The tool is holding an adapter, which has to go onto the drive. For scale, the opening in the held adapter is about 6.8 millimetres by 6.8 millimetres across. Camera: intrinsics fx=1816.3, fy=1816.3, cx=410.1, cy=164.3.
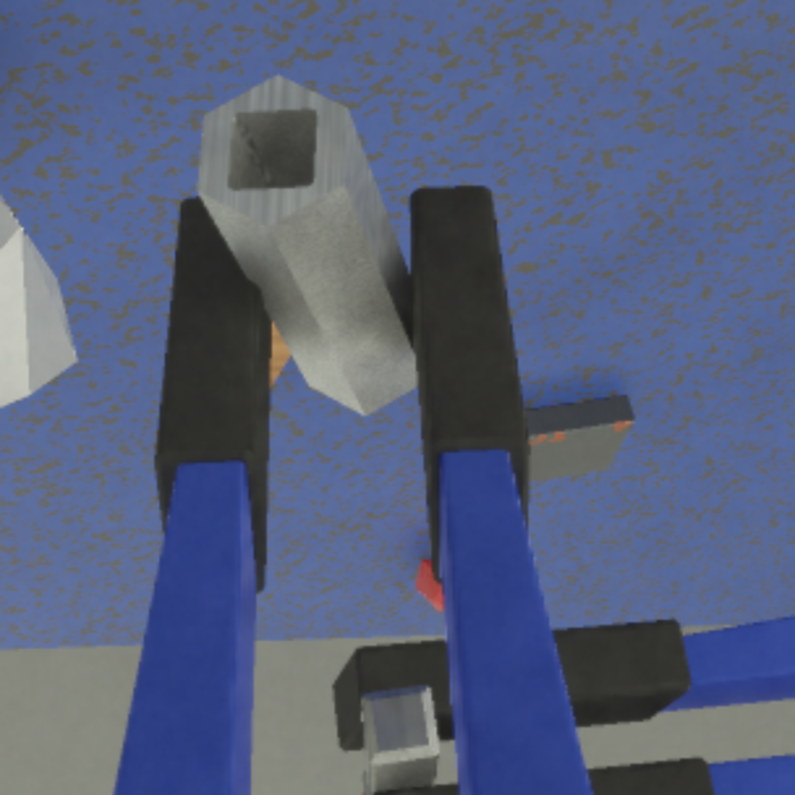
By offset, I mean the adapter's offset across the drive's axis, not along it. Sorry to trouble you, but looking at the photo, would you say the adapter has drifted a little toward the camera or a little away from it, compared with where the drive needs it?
away

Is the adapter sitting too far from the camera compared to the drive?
Yes

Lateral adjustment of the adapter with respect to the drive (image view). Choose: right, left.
Right

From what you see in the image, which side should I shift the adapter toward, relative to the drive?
The right

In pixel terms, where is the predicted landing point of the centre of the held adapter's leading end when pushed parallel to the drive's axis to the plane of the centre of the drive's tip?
(368, 361)

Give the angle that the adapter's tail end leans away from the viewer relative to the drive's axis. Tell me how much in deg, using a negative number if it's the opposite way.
0

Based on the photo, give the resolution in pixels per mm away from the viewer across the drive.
11.4

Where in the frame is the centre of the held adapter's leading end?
(368, 353)

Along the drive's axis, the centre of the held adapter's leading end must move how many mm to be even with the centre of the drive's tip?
Can't tell exactly from nearly end-on: roughly 0 to 5 mm. A side view would help.

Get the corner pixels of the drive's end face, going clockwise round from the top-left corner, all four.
(367, 697), (424, 688), (433, 748), (375, 757)

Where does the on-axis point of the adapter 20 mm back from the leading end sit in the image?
(330, 271)

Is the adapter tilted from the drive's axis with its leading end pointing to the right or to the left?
right

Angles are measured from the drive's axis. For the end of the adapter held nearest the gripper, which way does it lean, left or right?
left

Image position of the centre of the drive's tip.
(400, 722)

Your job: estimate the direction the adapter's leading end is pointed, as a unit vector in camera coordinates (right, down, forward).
[0.15, 0.45, 0.88]

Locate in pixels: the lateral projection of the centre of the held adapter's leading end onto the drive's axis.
(400, 717)

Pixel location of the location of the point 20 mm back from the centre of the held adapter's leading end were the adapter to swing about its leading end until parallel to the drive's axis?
(365, 268)

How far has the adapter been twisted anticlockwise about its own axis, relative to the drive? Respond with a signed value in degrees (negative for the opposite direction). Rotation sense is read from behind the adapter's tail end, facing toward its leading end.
-10

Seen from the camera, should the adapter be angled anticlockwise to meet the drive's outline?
Yes
